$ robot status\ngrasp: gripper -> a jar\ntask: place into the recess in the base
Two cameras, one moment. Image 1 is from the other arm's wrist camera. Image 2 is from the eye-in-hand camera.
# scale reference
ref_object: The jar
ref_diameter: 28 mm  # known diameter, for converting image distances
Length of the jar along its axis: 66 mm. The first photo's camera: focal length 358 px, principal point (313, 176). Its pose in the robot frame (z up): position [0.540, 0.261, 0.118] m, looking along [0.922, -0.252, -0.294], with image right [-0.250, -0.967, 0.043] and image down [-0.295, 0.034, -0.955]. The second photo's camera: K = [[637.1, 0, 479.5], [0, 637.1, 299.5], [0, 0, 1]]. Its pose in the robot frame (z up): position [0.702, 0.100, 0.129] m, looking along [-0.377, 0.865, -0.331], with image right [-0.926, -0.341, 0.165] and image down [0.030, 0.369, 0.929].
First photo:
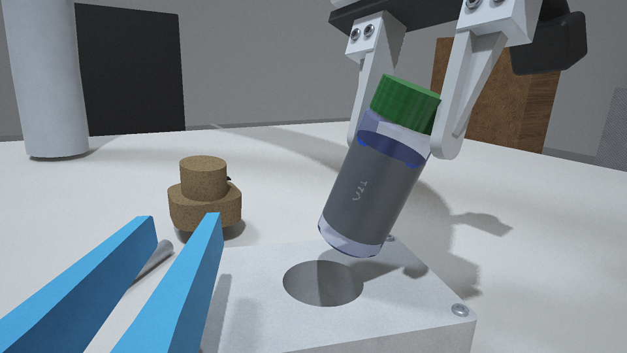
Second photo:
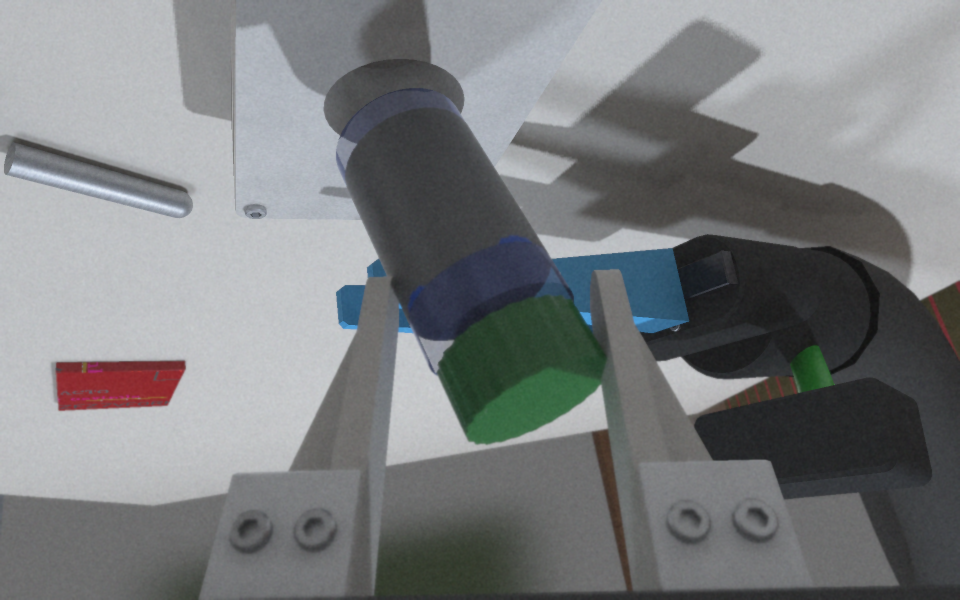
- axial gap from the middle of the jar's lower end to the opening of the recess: 16.3 mm
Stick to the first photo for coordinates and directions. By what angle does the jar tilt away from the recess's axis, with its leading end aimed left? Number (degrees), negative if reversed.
18
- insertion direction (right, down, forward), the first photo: [-0.04, 0.95, 0.29]
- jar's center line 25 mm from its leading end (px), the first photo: (371, 187)
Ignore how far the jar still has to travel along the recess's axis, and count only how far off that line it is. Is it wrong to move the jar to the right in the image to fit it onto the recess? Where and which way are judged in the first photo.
Yes
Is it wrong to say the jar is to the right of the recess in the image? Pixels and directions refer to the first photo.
No
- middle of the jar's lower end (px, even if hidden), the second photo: (397, 138)
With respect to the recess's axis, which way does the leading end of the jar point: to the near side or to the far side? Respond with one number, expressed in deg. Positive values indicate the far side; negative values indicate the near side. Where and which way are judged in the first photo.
5
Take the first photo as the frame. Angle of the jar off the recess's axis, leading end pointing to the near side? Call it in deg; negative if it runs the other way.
-5
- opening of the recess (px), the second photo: (395, 108)
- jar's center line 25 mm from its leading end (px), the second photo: (443, 223)
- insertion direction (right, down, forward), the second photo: [-0.17, -0.93, 0.33]
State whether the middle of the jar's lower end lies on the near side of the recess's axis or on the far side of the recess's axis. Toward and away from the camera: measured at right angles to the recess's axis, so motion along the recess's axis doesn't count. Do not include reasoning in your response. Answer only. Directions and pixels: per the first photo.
far side
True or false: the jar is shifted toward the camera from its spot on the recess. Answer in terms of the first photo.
False
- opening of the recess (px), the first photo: (323, 281)
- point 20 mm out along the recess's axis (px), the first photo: (325, 237)
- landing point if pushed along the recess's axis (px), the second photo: (388, 75)
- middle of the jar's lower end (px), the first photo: (347, 238)
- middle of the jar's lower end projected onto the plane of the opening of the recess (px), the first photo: (344, 272)
